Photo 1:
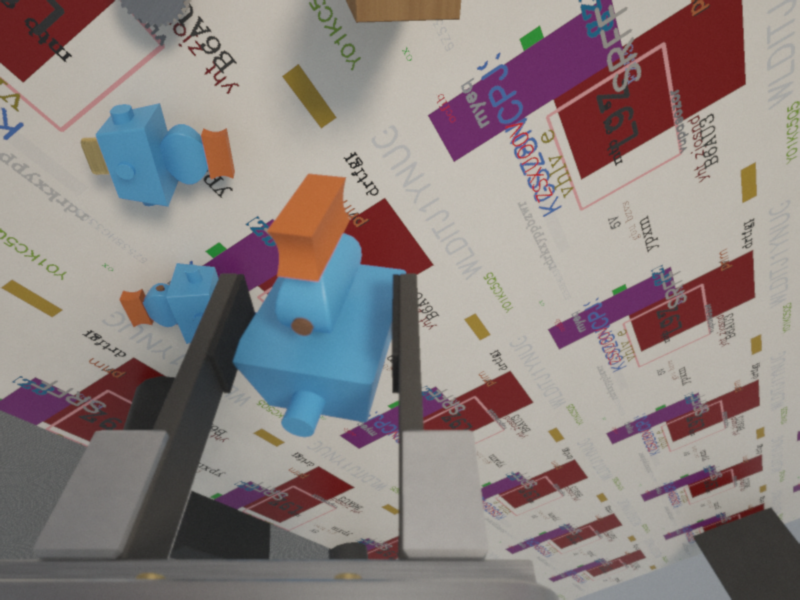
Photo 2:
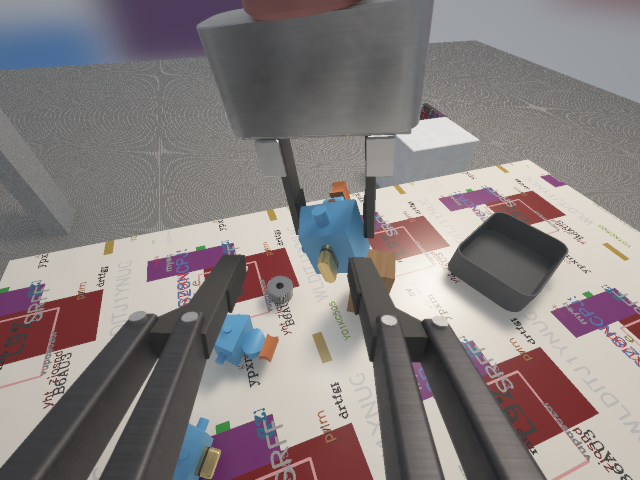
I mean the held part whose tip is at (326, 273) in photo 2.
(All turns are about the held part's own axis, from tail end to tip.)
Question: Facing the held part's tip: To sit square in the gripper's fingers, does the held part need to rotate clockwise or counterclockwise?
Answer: clockwise
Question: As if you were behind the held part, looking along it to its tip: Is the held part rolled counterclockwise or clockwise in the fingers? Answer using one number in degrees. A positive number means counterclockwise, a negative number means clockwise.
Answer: -11
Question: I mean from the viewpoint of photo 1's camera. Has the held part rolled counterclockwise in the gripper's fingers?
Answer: no
